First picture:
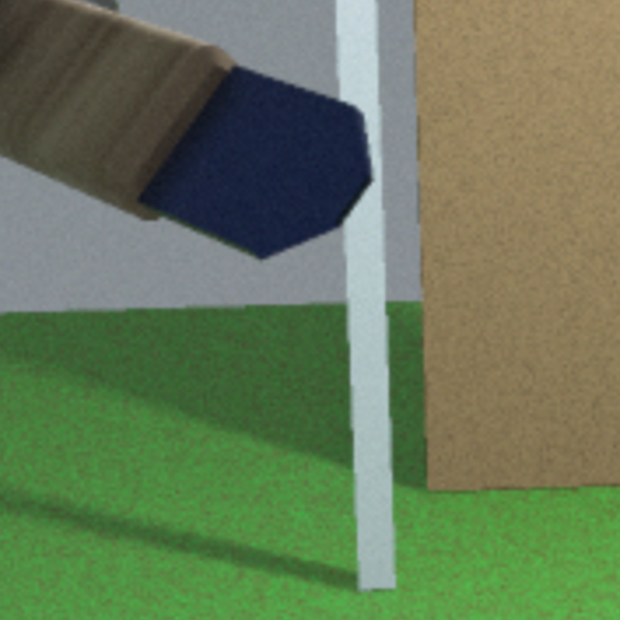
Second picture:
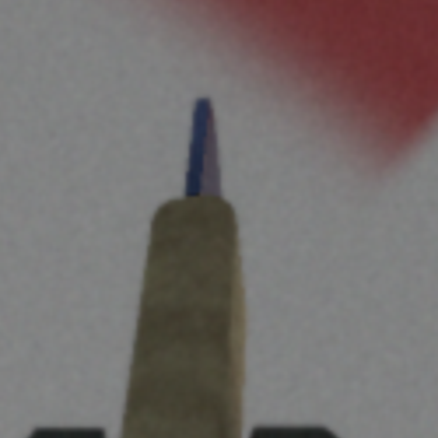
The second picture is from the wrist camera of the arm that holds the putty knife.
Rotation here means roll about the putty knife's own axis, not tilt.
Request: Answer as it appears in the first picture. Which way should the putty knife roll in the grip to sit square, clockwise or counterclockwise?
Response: counterclockwise
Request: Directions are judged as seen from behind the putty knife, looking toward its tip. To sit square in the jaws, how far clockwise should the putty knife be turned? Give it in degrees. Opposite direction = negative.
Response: 15
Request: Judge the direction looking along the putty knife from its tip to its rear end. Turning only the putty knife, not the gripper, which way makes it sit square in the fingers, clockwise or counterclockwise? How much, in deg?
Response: 15 deg counterclockwise
